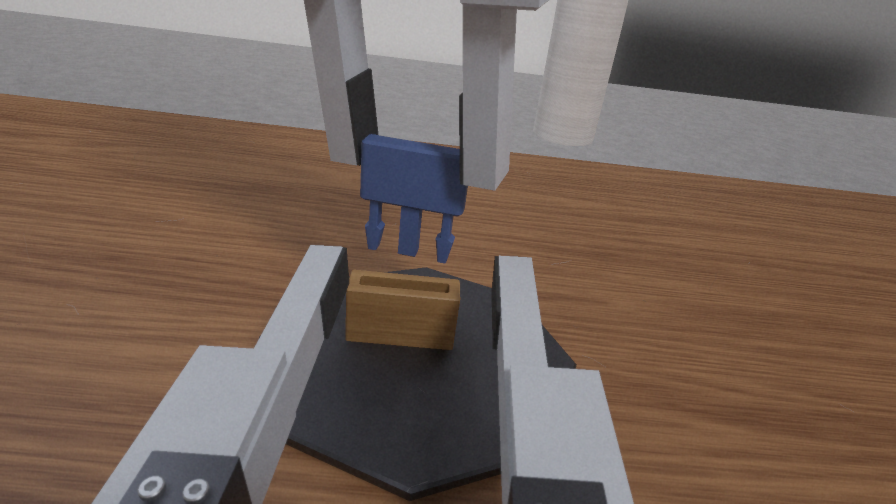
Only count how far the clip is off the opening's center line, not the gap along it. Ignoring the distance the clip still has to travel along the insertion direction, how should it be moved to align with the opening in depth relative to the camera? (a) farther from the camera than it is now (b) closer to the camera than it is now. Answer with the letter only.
b

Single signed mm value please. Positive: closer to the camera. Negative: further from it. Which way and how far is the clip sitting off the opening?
-5.5

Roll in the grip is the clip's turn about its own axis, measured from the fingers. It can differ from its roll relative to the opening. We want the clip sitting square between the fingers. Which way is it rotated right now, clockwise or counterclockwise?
Right now it's rotated counterclockwise, by 13°.

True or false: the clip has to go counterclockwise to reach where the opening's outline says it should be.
True.
